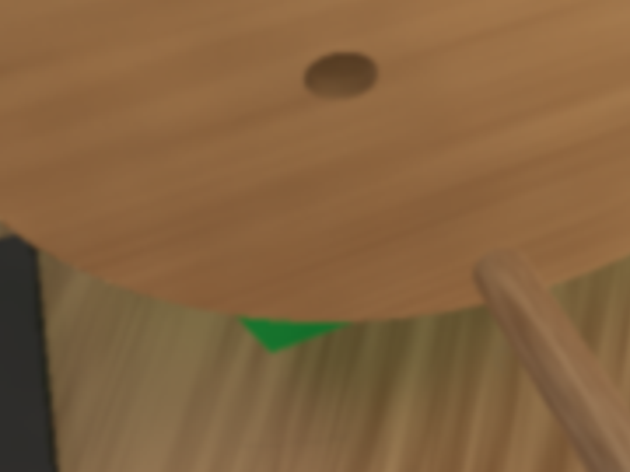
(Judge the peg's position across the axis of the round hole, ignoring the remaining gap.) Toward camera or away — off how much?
29.6 mm away from the camera.
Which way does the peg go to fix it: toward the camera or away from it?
Toward the camera, 29.6 mm.
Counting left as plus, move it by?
8.1 mm
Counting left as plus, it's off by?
-8.1 mm
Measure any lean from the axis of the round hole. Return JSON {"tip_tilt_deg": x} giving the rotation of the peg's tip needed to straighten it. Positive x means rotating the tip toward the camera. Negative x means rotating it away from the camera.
{"tip_tilt_deg": 22}
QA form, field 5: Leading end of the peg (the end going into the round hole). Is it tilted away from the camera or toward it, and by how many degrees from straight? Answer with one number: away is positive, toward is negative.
22°
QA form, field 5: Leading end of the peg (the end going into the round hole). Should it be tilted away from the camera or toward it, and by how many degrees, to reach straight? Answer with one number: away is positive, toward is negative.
-22°
